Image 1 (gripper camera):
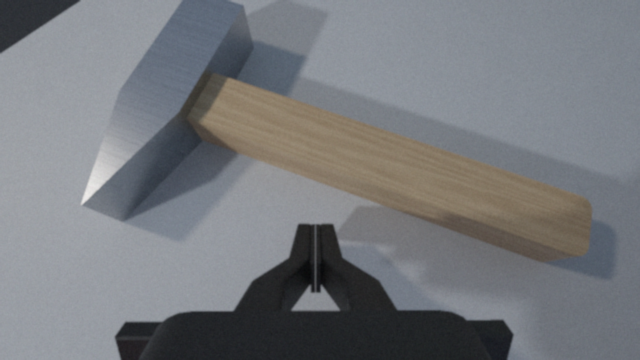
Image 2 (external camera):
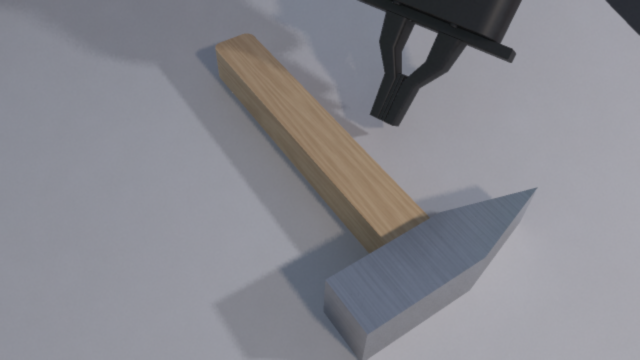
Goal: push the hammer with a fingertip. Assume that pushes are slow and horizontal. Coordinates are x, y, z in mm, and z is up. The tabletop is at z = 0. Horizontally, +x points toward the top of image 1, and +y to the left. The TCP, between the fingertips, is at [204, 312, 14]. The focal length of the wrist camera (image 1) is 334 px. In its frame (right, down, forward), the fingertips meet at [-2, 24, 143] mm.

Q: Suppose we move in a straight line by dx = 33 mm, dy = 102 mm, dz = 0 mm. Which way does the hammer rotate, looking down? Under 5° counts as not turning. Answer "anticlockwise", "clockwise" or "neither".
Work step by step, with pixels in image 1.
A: The push goes from [315, 237] to [93, 165].
In image 1, it goes mostly left.
The center of mass is at [199, 94].
The push's line passes below the center of mass.
Pushing left, below the center of mass, turns it clockwise.
Answer: clockwise
